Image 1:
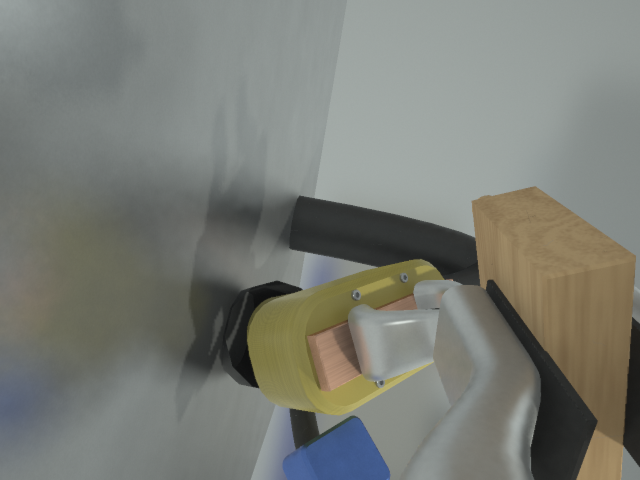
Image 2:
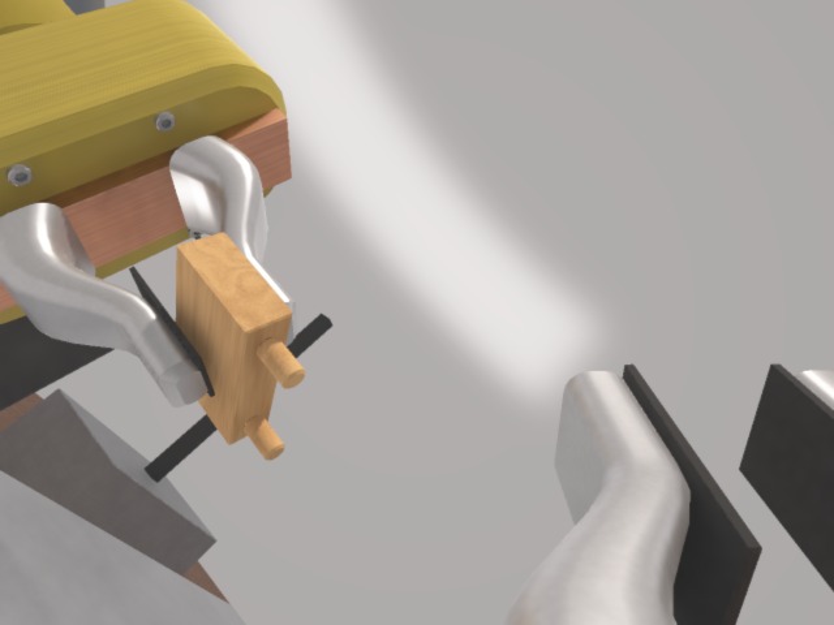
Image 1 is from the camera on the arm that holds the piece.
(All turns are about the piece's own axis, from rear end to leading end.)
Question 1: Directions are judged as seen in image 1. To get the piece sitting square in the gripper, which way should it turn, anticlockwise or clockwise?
Clockwise

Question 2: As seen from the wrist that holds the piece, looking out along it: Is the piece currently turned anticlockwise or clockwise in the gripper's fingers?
Anticlockwise

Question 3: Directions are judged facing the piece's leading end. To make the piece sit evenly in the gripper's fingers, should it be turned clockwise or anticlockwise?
Anticlockwise

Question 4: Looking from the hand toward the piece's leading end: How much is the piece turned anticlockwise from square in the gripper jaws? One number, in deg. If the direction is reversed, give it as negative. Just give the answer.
14
